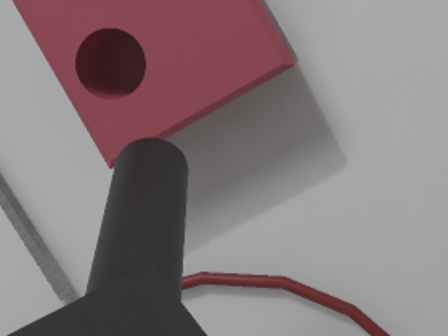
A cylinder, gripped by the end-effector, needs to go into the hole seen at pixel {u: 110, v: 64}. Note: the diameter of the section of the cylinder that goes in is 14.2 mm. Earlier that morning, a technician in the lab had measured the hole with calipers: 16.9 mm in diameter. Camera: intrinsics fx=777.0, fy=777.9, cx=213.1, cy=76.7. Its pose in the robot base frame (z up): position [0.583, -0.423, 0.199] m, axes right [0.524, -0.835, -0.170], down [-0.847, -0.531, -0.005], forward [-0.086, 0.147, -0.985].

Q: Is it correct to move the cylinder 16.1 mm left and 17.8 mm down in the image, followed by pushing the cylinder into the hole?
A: Not yet. That move goes the wrong way. Tilt the cylinder's back end 6.3° left and 18.3° up in the image, pivoting on its tip. Move the cylinder 16.1 mm left and 17.8 mm up in the image. Then guide it straight in.
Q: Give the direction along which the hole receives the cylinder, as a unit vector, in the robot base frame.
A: [0.05, 0.10, -0.99]
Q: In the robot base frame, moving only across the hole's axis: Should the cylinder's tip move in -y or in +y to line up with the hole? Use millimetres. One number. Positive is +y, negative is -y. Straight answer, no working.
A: +22.9
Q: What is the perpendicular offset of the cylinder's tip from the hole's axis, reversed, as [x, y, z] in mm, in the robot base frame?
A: [6.8, 22.9, 2.6]
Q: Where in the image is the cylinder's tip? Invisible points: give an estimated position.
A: (151, 170)
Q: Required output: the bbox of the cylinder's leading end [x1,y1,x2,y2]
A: [114, 137, 188, 201]
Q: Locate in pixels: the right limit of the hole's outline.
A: (146, 64)
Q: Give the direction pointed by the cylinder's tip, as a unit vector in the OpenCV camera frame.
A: [0.00, -0.40, 0.92]
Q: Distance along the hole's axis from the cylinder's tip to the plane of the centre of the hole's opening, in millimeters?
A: Unclear when looking along the axis: about 29 to 49 mm. A look from the side would settle it.
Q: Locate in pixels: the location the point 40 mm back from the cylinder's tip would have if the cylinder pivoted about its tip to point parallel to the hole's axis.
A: (96, 229)
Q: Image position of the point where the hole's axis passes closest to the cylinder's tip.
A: (68, 76)
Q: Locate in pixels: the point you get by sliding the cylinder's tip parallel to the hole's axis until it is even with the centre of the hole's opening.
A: (178, 140)
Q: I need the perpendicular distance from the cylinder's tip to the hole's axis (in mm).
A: 24.0 mm
